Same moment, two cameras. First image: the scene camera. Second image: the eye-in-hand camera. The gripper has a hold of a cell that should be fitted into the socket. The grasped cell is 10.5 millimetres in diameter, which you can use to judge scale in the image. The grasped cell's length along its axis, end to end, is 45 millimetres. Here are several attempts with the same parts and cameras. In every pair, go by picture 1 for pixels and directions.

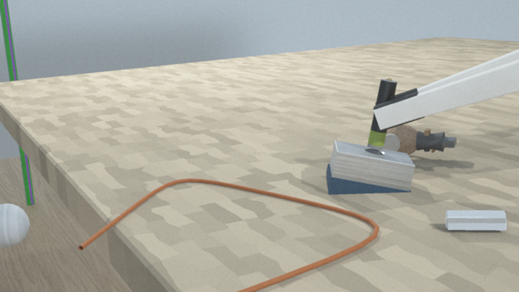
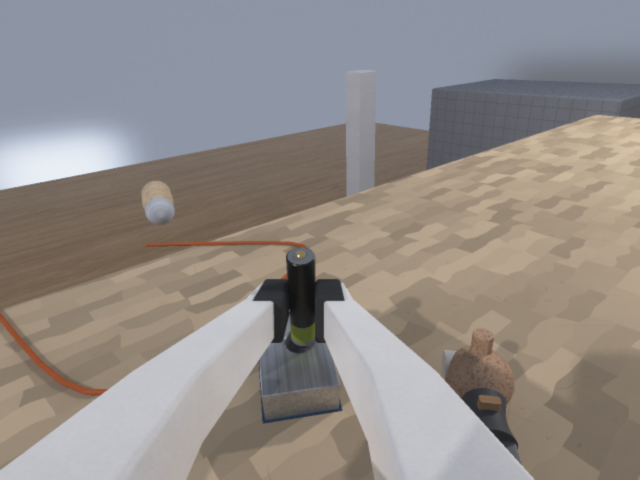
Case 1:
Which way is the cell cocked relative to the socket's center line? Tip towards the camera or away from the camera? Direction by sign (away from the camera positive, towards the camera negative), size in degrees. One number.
0
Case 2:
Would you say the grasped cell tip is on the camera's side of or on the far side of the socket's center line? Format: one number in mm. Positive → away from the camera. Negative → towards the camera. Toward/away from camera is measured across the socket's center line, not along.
1.7
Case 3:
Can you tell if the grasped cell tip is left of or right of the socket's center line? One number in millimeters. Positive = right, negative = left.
-0.3
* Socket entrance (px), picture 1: (374, 151)
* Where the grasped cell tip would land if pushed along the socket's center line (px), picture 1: (374, 151)
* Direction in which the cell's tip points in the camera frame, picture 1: [-0.16, 0.96, 0.24]
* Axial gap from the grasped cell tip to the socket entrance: 2.2 mm

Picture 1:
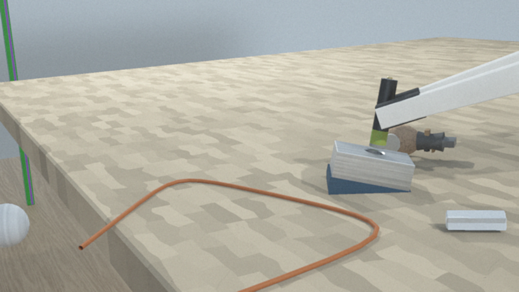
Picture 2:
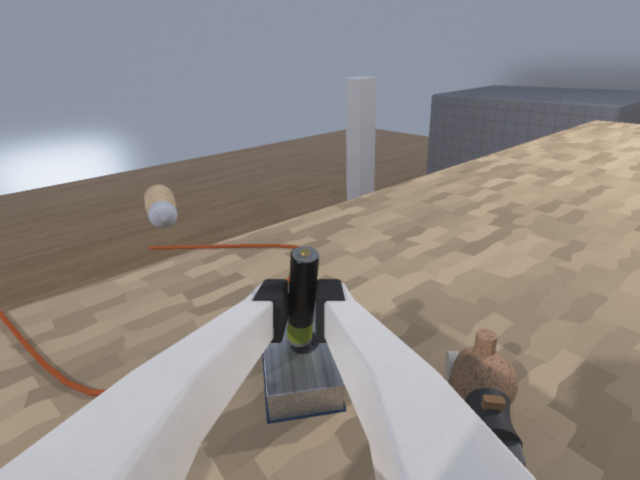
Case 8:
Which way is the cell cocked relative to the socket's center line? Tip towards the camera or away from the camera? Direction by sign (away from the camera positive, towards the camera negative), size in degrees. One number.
-4
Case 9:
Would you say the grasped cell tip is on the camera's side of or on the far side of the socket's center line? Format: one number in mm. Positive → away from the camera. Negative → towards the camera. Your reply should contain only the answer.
-1.8
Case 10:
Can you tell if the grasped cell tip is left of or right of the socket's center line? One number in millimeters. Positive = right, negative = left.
0.9
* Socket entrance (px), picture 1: (374, 151)
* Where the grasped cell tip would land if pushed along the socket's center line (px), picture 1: (375, 152)
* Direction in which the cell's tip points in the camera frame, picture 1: [-0.15, 0.98, 0.16]
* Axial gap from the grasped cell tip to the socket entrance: 3.4 mm

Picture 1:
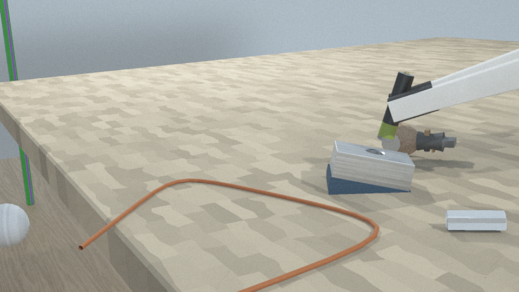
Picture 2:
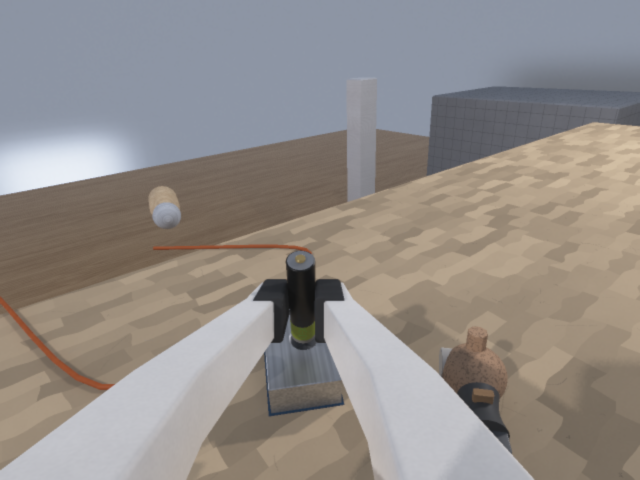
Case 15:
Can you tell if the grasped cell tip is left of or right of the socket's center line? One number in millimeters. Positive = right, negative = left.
4.6
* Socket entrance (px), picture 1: (374, 151)
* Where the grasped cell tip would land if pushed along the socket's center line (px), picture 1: (381, 153)
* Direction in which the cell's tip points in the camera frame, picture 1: [-0.26, 0.93, 0.25]
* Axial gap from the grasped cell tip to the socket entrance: 8.8 mm

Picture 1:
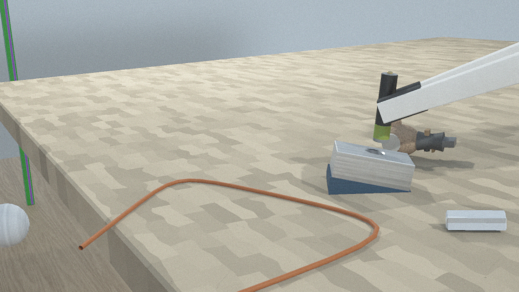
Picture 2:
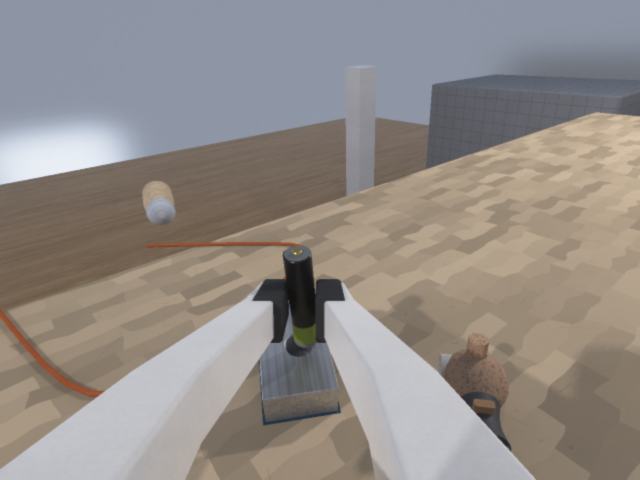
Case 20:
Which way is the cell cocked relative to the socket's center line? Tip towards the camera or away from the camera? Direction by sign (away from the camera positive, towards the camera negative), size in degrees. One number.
3
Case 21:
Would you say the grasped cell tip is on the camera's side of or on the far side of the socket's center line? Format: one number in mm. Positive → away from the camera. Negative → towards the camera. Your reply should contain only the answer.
3.4
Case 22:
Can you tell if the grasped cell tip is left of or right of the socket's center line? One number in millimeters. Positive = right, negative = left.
2.3
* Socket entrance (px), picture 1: (374, 151)
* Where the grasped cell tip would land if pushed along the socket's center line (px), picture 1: (378, 151)
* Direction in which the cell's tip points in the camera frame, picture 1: [-0.08, 0.96, 0.28]
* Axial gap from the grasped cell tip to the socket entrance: 6.8 mm

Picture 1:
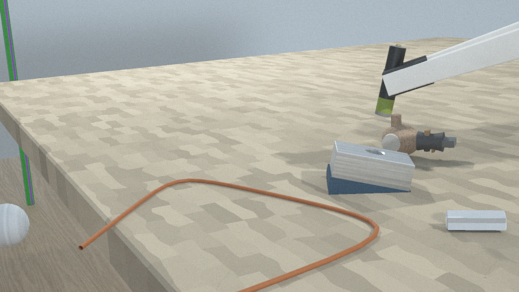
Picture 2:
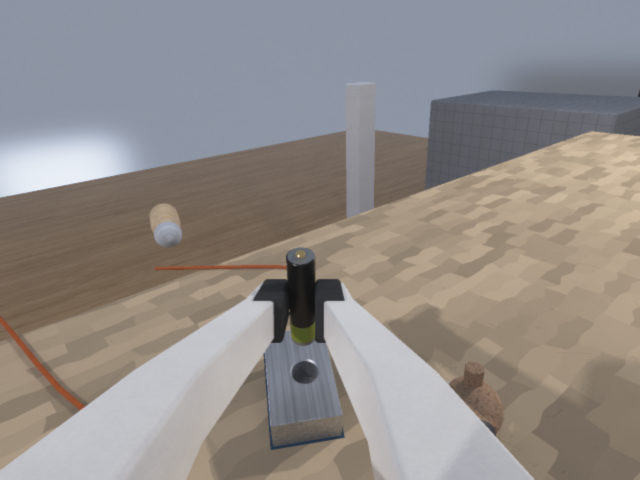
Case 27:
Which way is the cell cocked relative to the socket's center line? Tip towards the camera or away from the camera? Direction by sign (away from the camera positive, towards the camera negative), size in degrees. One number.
0
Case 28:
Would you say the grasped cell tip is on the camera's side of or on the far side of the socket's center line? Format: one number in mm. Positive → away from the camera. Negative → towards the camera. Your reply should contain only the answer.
0.0
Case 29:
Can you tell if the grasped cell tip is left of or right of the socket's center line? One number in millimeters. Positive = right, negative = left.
0.0
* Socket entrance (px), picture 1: (374, 151)
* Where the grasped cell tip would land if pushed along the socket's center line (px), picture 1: (374, 151)
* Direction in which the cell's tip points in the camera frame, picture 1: [-0.17, 0.95, 0.24]
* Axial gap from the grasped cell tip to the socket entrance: 24.1 mm

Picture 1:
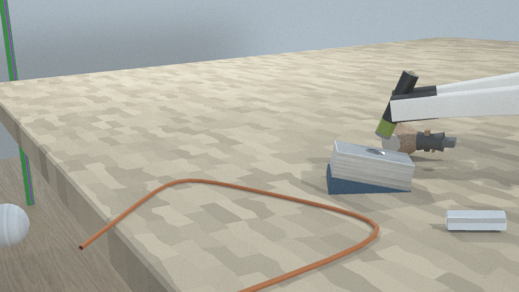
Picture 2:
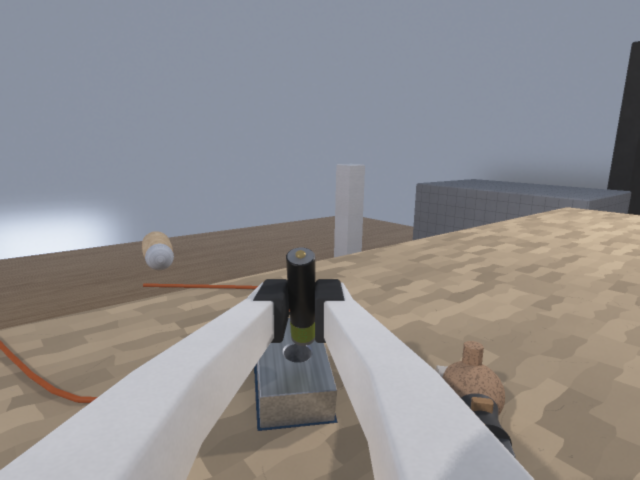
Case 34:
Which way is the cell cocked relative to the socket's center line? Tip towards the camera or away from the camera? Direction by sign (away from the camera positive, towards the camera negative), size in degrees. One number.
3
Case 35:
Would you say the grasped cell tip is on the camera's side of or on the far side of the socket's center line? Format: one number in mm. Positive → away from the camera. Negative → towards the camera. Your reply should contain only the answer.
2.1
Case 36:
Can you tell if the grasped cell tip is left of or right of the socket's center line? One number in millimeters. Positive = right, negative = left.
2.5
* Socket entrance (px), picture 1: (374, 151)
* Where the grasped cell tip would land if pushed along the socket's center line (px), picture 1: (378, 151)
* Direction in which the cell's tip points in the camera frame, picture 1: [-0.35, 0.88, 0.33]
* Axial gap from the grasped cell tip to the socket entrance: 10.4 mm
